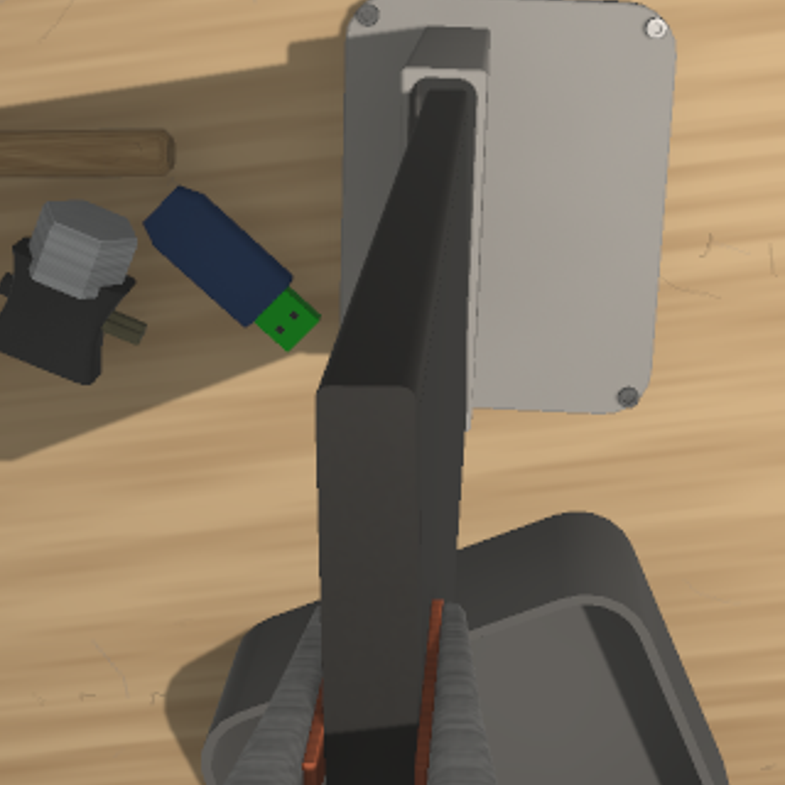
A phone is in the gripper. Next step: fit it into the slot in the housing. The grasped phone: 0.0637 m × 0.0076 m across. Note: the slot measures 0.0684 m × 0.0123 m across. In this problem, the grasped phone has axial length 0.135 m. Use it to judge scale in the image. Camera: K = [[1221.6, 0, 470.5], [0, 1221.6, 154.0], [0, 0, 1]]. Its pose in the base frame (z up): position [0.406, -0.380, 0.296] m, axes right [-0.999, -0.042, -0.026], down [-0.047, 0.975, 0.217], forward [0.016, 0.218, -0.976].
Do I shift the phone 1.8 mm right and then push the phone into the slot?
No. That move goes the wrong way. Roll the phone 2 degrees clockwise, as seen from its back end. Shift the phone 1.8 mm left. Then slide it straight in.

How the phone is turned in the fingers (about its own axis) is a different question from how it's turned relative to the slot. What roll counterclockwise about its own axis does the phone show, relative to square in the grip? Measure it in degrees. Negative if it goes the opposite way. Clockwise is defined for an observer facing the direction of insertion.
0

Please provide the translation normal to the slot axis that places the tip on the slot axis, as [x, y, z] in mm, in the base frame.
[1.9, 0.7, 0.0]

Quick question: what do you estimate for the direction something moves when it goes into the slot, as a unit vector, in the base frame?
[0.00, 0.00, -1.00]

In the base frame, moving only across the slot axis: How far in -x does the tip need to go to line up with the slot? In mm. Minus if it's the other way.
-1.9
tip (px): (447, 256)
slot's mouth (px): (437, 256)
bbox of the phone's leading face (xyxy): [426, 89, 467, 413]
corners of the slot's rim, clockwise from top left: (410, 76), (477, 79), (462, 424), (399, 421)
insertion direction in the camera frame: [0.03, -0.22, 0.98]
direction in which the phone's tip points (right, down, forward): [0.03, -0.22, 0.98]
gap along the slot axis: 1.9 mm
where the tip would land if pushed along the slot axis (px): (447, 253)
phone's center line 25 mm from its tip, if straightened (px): (440, 300)
